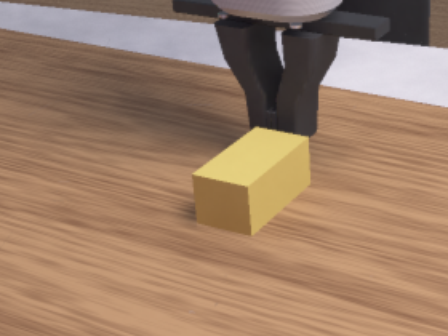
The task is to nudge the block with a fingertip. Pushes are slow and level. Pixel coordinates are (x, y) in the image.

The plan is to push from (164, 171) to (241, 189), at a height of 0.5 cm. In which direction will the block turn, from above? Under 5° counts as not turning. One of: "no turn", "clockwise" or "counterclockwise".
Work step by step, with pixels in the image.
In the image, it goes mostly right.
The center of mass is at (253, 179). Projected to the push's height, it's at (254, 192).
The push's line passes through the center of mass.
Pushing right, through the center of mass, slides it with almost no turn.
Answer: no turn
